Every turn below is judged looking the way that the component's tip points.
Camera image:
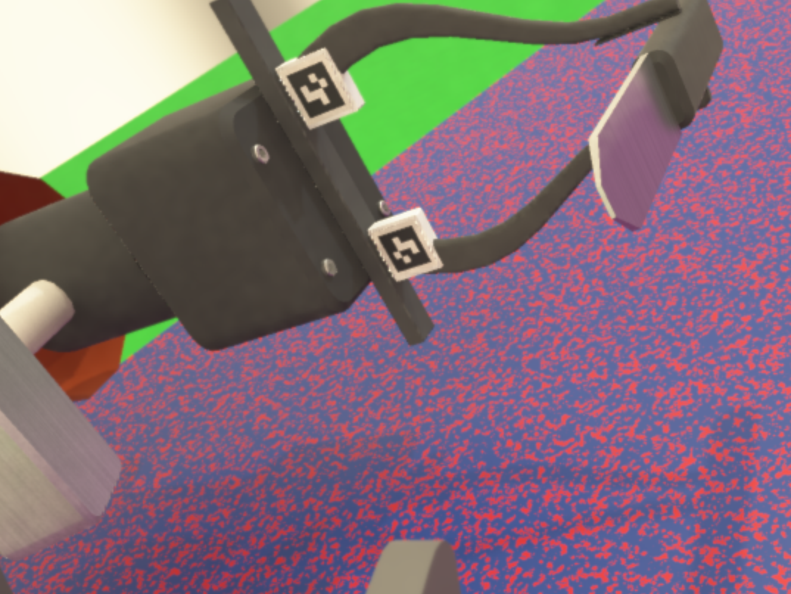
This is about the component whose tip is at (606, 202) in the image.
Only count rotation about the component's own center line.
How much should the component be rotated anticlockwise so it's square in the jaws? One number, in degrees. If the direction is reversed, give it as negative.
3
